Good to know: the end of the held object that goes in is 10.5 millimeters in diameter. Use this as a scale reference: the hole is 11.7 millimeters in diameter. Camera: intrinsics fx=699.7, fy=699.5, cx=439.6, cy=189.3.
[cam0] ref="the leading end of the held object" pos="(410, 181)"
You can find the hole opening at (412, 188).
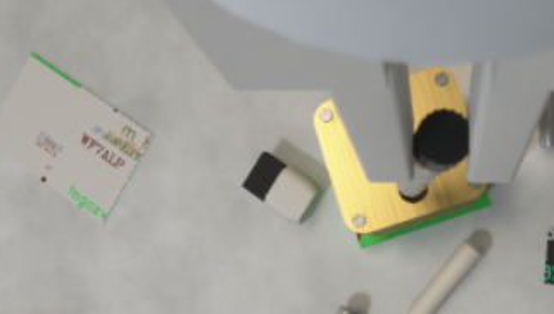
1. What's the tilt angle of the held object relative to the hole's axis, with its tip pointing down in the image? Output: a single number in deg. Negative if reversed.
1
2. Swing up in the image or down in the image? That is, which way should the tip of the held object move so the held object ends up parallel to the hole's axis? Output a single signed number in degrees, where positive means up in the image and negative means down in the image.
1
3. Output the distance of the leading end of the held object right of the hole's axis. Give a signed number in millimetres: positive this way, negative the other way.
0.2
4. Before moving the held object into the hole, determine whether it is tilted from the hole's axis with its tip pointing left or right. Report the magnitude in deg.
left, 7 degrees
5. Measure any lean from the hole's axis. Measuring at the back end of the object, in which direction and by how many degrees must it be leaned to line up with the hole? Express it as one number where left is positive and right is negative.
+7°
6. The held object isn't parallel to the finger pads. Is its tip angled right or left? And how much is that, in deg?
left, 7 degrees
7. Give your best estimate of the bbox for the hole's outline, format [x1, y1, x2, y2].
[397, 173, 427, 203]
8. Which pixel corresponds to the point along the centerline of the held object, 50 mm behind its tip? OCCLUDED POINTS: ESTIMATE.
(425, 162)
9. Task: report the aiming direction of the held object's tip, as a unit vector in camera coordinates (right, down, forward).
[-0.13, 0.10, 0.99]
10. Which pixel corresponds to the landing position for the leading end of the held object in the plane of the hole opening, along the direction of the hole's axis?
(413, 188)
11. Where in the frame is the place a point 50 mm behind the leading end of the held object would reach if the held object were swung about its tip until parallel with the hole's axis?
(403, 163)
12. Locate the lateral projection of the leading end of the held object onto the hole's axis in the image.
(410, 181)
